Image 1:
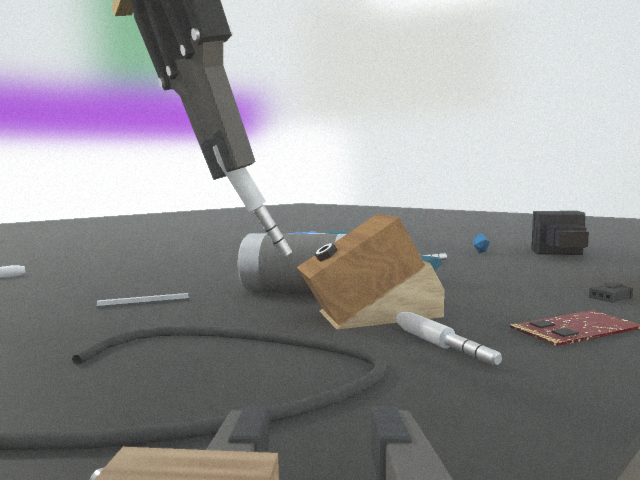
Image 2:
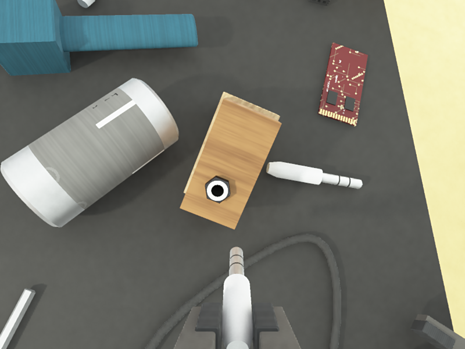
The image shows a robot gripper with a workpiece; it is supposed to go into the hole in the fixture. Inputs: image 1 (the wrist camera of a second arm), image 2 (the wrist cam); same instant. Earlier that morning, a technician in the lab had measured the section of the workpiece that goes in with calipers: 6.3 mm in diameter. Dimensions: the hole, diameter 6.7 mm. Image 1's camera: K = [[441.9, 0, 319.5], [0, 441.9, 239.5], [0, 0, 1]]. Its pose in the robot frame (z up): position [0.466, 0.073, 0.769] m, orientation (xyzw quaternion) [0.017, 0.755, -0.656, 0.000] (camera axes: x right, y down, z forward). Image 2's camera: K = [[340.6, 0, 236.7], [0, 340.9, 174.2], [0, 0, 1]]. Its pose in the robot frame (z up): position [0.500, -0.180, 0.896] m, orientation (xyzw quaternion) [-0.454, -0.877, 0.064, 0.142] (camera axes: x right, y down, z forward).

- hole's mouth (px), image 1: x=323, y=248
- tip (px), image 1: x=287, y=255
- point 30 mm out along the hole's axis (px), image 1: x=297, y=204
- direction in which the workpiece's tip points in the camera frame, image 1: [0.49, 0.83, 0.25]
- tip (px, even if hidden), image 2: x=236, y=252
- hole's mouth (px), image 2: x=217, y=190
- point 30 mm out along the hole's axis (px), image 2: x=213, y=210
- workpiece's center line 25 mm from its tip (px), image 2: x=236, y=279
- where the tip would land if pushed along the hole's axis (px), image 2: x=236, y=240
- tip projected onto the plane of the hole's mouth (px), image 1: x=300, y=276
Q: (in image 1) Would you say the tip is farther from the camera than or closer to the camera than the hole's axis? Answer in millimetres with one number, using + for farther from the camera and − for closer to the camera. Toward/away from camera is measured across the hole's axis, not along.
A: -21.9
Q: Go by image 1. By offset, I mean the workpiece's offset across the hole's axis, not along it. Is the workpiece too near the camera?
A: Yes
